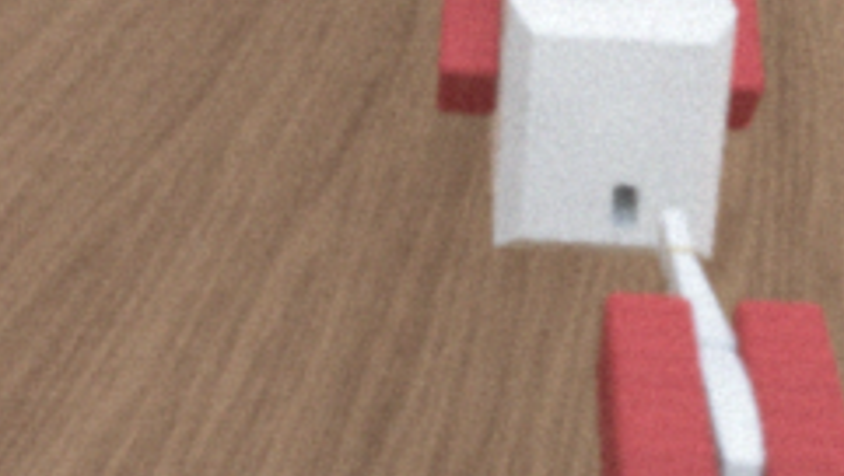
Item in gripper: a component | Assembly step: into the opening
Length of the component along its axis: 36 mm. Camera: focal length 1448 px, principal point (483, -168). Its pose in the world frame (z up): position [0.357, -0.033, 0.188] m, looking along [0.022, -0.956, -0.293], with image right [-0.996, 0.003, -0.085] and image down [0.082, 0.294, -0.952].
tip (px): (669, 229)
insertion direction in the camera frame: [0.00, -0.22, 0.98]
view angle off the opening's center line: 28 degrees
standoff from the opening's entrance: 8.2 mm
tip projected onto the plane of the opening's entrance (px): (659, 186)
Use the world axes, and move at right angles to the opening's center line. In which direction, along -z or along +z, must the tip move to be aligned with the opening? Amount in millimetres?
-z, 1.8 mm
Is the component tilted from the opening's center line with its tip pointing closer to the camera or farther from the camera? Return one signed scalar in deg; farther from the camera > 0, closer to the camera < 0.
0
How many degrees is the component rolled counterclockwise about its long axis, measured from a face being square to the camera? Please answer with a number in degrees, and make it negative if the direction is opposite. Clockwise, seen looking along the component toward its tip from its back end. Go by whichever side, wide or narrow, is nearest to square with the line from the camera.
-18
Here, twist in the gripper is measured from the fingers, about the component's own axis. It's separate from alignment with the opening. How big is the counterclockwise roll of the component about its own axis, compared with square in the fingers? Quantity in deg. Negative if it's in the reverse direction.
0
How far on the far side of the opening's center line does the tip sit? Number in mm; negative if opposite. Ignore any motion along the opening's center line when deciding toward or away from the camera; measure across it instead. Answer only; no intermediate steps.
-1.3
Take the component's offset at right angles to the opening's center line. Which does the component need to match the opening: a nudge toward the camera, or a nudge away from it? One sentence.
It needs a nudge away from the camera.
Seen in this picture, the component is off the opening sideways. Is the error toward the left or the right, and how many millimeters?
Toward the right, 3.5 mm
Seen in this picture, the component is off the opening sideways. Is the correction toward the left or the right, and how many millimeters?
Toward the left, 3.5 mm
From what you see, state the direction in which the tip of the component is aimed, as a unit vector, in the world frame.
[0.00, -1.00, -0.07]
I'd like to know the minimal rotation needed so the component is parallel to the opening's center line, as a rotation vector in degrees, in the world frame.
[0, 0, 0]
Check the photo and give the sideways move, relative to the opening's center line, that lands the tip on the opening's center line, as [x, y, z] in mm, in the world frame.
[3.3, 0.1, -1.8]
